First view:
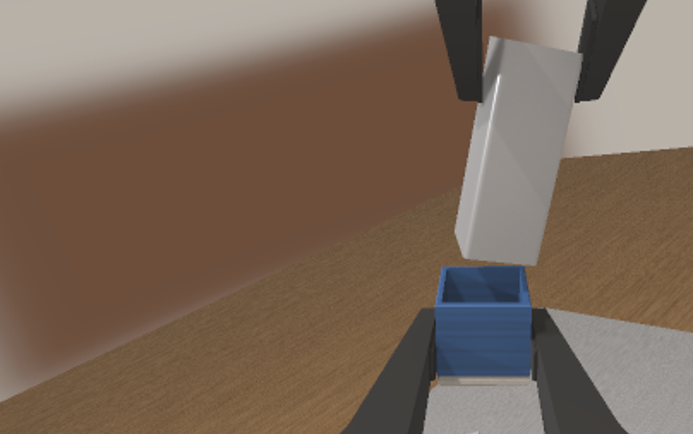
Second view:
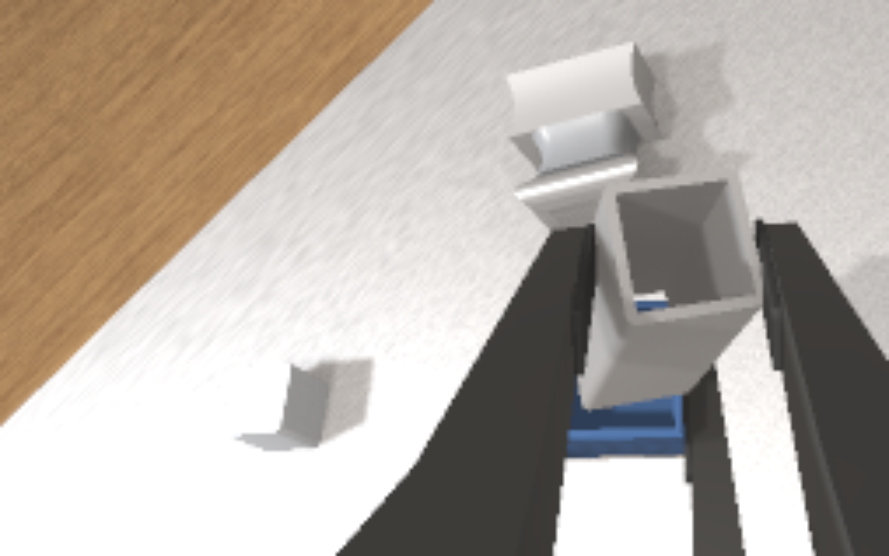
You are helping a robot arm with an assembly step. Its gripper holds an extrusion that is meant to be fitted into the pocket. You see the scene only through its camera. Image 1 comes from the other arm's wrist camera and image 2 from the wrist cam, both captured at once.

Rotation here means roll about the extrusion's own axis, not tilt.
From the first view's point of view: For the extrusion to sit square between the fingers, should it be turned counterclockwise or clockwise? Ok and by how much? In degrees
clockwise, 10°
